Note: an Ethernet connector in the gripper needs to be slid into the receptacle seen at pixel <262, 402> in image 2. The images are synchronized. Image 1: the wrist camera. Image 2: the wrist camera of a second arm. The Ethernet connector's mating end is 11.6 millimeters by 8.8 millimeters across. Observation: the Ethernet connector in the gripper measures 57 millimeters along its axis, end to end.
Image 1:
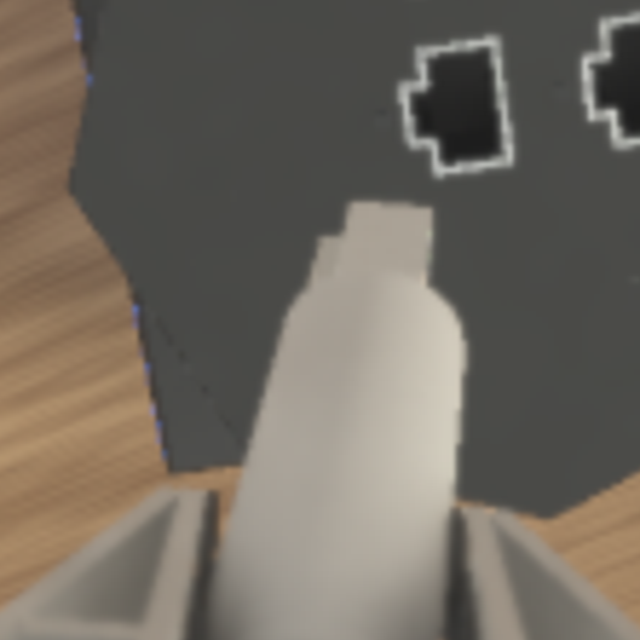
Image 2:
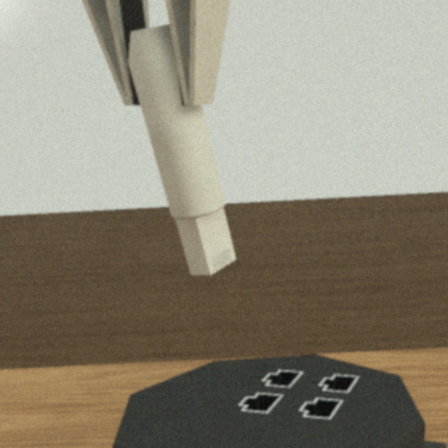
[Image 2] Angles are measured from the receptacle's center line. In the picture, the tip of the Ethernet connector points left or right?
right

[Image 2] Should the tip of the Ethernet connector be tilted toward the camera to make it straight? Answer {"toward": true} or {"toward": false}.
{"toward": true}

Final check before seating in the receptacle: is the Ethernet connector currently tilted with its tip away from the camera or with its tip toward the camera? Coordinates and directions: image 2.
It is tilted with its tip 3° away from the camera.

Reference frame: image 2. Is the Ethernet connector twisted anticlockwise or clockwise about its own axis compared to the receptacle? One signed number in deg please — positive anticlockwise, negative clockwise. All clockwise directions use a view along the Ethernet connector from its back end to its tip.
-13
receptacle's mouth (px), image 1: (465, 107)
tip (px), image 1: (387, 268)
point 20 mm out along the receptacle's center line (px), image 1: (479, 152)
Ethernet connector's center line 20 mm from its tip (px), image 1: (366, 384)
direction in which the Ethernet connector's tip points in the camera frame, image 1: [0.13, -0.42, 0.90]
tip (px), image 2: (213, 267)
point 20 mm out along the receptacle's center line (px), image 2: (257, 336)
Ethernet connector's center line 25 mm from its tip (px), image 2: (188, 171)
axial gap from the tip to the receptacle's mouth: 39.9 mm
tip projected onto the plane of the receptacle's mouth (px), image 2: (227, 404)
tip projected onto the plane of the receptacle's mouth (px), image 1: (379, 155)
